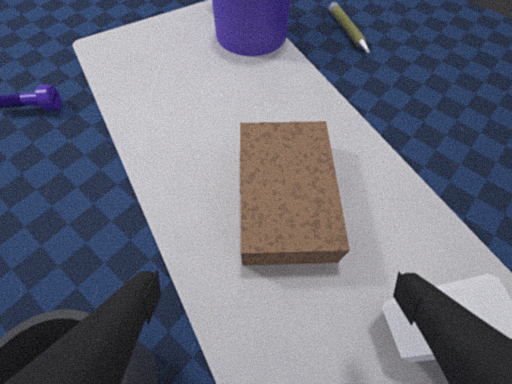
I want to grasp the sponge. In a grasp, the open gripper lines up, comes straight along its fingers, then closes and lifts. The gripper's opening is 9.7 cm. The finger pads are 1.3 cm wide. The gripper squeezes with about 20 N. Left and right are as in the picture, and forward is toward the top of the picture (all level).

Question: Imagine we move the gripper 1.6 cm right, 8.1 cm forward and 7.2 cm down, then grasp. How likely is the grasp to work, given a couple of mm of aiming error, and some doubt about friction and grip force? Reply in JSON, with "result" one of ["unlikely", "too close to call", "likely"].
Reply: {"result": "likely"}

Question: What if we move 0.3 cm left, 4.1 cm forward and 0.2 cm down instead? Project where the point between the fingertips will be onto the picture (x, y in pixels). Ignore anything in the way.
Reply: (267, 196)

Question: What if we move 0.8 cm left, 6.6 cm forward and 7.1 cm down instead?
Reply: (256, 210)

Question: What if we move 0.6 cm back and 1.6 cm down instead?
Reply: (275, 305)

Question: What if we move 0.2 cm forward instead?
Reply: (277, 279)

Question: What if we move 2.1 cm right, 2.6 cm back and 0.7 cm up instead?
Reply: (340, 354)

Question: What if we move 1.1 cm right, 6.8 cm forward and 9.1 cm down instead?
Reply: (279, 218)

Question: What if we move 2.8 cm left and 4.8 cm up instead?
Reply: (188, 246)
